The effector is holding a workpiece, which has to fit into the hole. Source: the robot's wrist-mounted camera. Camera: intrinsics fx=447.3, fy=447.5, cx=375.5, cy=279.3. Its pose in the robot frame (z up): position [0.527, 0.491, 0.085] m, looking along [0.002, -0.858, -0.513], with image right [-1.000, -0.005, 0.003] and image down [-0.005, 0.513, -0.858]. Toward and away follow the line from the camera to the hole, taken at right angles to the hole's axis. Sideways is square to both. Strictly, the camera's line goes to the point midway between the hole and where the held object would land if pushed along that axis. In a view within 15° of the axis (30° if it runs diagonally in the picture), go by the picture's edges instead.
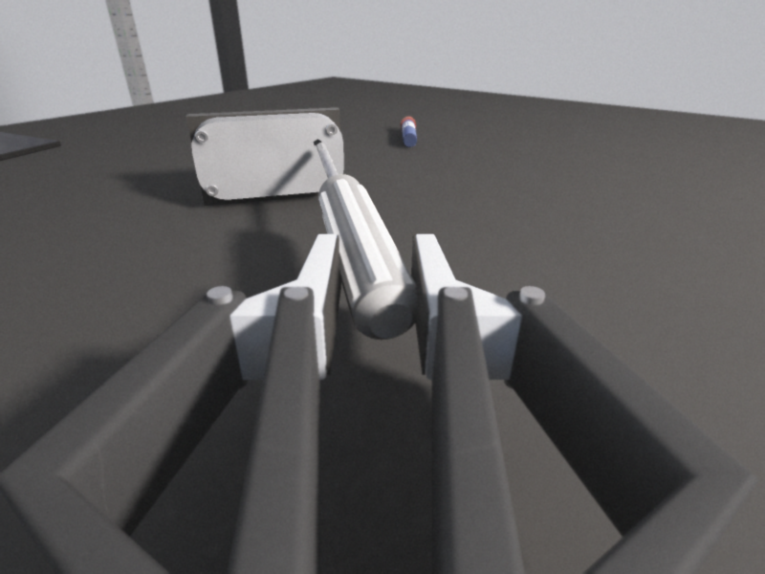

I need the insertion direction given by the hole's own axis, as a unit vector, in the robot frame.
[0.26, -0.97, 0.00]
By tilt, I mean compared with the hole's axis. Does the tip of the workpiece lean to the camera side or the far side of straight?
It leans to the camera side, by 2°.
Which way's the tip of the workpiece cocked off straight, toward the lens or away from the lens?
Toward
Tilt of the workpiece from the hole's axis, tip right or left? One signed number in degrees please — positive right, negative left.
+3
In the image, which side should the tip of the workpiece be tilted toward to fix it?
Left
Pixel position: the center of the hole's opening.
[317, 143]
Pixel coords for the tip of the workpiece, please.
[321, 146]
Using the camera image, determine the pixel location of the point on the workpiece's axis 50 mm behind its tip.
[337, 186]
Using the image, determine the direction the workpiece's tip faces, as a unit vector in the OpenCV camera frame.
[-0.22, -0.54, 0.81]
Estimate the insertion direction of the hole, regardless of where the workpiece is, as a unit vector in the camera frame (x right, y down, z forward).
[-0.25, -0.50, 0.83]
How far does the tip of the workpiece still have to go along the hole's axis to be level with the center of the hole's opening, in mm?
6.2 mm
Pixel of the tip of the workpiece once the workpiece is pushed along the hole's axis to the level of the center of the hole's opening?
[319, 143]
